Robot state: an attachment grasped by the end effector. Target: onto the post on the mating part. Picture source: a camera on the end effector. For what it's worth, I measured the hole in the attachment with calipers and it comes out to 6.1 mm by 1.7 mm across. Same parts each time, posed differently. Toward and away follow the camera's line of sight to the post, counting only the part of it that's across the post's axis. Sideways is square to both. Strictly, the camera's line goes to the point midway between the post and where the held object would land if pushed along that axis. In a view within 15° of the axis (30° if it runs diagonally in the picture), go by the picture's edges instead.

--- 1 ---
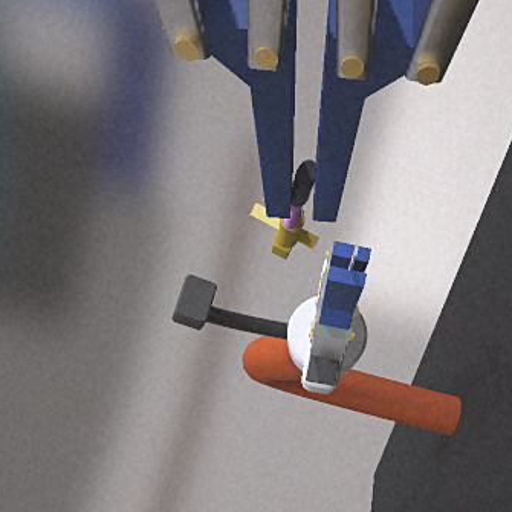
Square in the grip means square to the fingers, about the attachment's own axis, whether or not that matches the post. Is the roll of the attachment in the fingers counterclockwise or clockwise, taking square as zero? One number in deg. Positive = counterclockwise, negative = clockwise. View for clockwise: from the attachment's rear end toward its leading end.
-23
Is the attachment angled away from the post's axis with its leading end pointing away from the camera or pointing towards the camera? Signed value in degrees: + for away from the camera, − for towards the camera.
+1
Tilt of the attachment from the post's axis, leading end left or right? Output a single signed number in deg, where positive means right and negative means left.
-7
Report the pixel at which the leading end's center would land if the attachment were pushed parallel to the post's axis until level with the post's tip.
(285, 266)

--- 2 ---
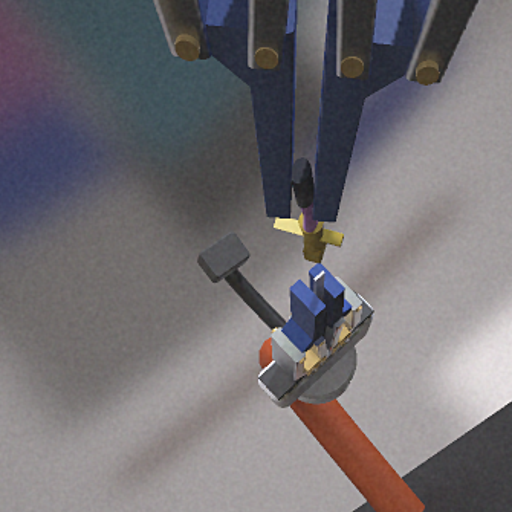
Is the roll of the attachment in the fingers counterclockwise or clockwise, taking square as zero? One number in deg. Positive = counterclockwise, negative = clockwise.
-14
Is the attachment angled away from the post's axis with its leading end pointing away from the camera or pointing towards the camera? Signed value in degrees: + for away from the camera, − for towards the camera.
+3
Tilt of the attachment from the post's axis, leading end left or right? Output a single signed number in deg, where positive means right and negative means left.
+4
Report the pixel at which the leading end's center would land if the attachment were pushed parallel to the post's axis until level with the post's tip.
(316, 273)

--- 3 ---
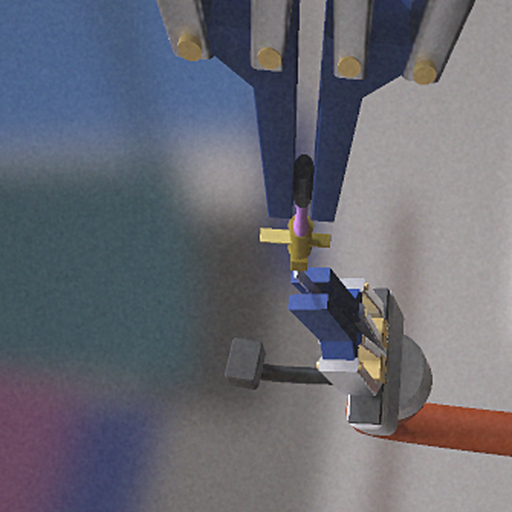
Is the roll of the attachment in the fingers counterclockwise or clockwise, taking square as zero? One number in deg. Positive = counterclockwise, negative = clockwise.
0
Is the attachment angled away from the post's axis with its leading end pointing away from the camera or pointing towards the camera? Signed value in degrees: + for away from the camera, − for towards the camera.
+14
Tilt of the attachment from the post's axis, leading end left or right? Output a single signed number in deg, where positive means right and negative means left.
-15
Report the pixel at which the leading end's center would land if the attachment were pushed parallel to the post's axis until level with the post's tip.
(309, 270)

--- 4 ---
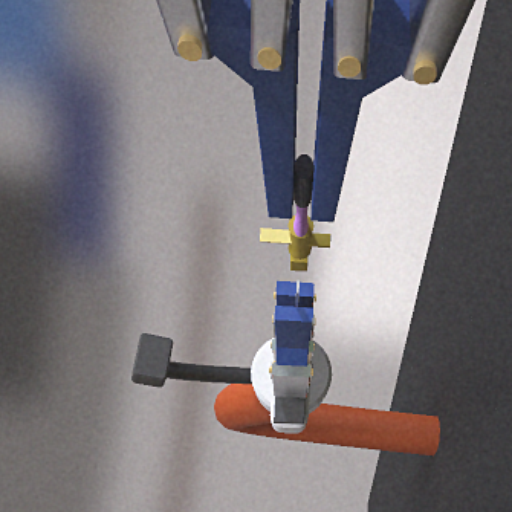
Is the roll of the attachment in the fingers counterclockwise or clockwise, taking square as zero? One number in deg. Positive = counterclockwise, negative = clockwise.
0
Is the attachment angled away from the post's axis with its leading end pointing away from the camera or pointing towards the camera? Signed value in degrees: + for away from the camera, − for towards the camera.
0
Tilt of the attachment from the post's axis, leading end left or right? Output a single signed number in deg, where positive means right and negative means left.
0
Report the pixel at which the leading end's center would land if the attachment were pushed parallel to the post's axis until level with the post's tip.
(297, 286)

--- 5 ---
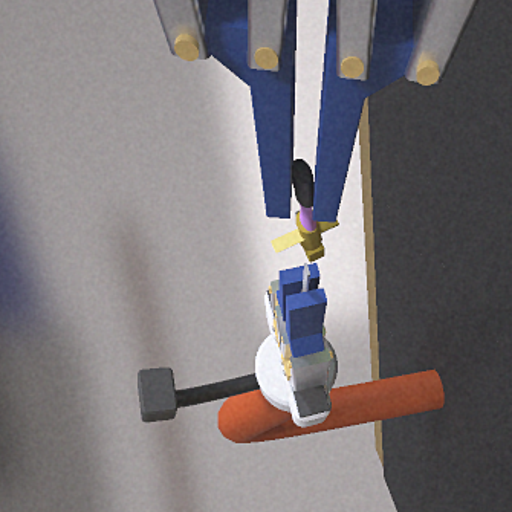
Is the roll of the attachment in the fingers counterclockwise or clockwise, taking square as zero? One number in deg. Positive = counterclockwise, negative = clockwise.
+28
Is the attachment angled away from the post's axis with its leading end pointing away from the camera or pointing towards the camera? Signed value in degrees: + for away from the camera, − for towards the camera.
+6
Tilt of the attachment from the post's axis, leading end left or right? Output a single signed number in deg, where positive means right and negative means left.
+4
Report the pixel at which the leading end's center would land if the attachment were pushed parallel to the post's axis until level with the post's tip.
(309, 267)

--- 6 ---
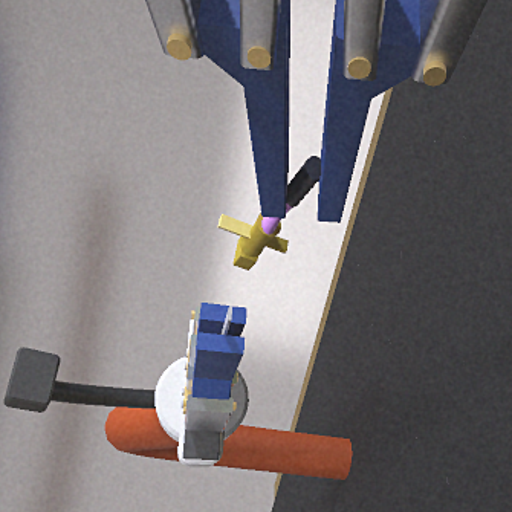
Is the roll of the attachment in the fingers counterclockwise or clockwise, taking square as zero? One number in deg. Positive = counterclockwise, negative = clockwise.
-7
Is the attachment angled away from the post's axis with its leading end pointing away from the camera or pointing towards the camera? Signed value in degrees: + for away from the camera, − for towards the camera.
-4
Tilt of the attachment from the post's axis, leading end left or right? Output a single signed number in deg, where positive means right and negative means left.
-11
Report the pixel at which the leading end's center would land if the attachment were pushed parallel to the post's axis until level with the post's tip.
(243, 256)

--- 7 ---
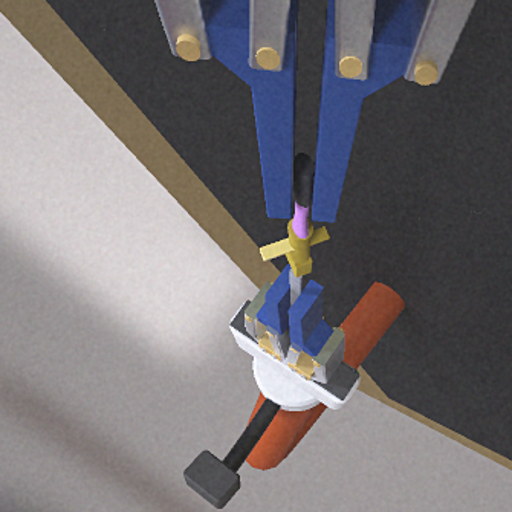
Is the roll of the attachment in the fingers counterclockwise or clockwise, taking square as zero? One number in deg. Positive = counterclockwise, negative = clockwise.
+26
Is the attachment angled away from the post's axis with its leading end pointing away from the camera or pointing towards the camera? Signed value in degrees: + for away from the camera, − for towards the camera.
-4
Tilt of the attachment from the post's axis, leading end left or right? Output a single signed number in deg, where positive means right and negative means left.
-1
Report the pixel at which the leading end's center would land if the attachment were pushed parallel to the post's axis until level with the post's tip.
(298, 275)

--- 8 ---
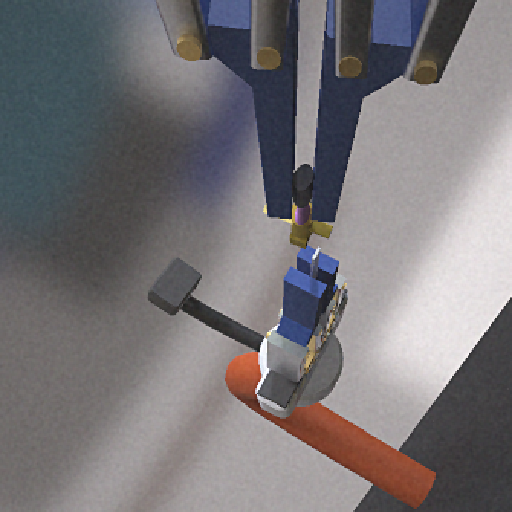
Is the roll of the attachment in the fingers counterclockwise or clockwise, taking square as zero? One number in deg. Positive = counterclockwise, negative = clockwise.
-18
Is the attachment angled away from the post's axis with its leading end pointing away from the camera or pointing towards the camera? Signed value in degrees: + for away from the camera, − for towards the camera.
+12
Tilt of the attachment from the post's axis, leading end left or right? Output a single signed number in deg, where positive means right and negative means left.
0
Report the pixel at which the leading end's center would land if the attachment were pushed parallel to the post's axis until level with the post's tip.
(301, 245)
